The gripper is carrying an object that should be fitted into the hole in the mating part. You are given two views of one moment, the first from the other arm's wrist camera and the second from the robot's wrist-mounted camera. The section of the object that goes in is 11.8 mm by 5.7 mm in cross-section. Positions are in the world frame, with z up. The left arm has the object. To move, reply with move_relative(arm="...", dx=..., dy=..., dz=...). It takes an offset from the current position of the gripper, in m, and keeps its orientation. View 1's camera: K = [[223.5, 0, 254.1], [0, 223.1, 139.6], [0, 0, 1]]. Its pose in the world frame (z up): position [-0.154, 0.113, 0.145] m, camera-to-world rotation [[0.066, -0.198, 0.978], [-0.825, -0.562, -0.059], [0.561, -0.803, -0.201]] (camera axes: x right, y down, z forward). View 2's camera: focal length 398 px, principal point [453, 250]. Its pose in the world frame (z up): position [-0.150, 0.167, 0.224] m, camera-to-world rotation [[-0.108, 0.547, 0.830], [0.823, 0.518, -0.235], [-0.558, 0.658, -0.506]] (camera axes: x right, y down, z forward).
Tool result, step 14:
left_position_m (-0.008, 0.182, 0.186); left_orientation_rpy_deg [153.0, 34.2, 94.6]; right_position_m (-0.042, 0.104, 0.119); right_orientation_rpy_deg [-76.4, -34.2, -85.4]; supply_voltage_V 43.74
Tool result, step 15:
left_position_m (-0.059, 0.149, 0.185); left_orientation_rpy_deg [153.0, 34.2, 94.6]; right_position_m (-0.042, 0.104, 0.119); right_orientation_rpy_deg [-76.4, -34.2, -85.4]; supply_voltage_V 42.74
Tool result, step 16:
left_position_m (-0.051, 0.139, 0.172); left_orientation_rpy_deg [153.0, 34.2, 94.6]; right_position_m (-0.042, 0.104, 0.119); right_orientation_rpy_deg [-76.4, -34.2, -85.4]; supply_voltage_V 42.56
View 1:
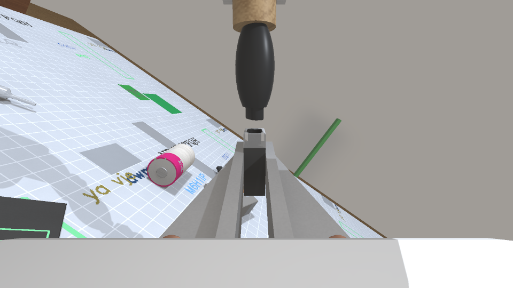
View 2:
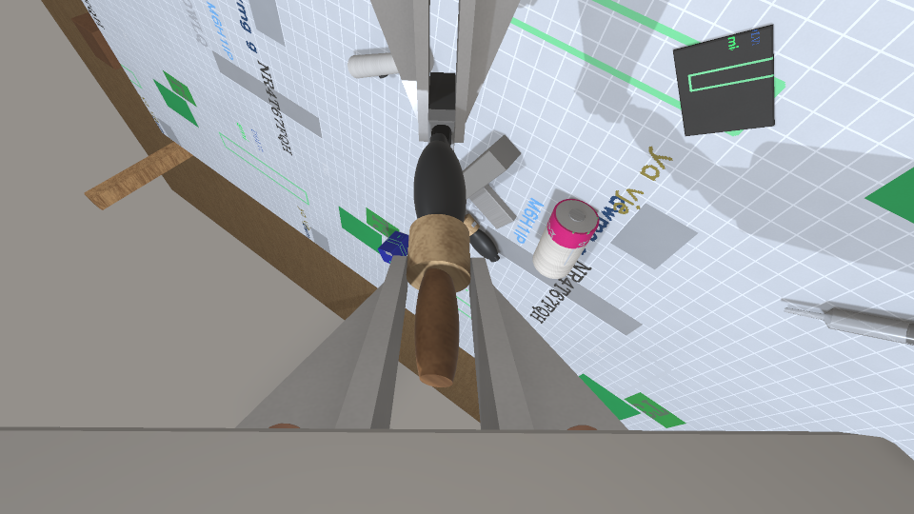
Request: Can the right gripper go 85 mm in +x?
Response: move_relative(arm="right", dx=0.085, dy=0.000, dz=0.000)
